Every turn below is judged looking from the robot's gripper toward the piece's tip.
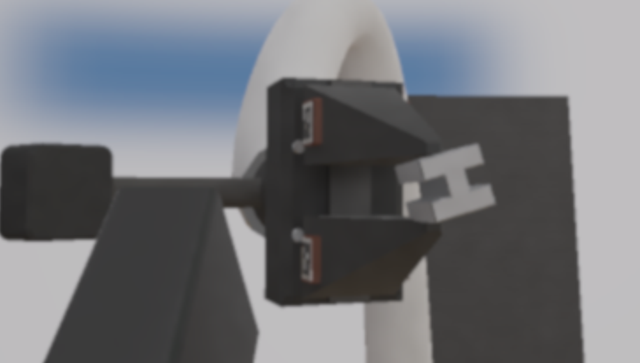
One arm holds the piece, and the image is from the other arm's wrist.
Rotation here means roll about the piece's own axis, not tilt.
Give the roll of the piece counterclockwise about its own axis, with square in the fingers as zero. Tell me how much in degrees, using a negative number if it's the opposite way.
-16
